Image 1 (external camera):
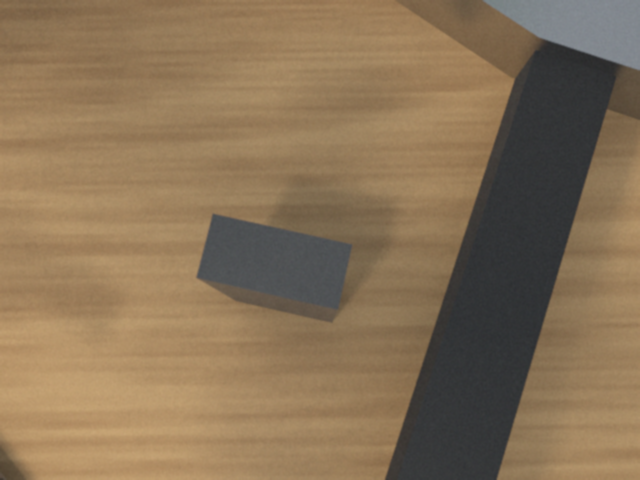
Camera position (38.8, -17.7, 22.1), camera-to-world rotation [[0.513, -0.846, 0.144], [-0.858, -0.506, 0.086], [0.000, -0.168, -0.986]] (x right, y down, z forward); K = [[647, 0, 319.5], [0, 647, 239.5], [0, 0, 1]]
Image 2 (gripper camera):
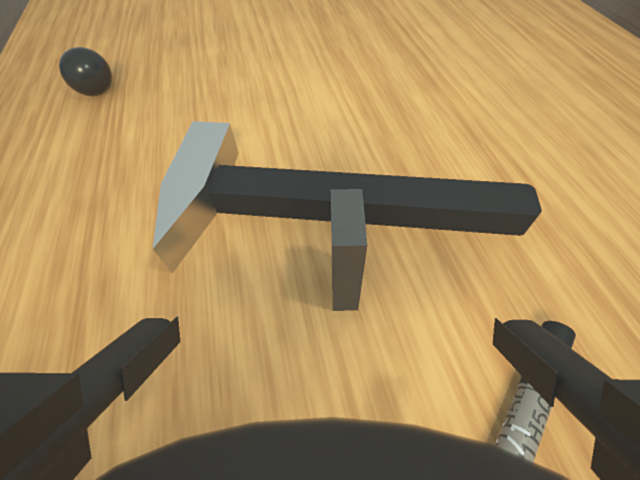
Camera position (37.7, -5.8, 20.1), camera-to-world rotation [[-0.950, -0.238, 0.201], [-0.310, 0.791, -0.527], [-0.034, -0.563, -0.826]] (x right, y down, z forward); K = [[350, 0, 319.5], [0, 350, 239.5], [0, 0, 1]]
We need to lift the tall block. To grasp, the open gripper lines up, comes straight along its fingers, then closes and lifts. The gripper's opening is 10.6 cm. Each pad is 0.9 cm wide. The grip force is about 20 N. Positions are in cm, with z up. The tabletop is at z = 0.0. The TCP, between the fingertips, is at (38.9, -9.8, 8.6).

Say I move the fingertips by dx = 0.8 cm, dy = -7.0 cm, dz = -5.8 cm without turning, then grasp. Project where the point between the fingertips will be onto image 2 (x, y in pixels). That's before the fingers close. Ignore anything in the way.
(354, 249)

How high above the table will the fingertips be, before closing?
2.9 cm

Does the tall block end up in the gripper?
Yes
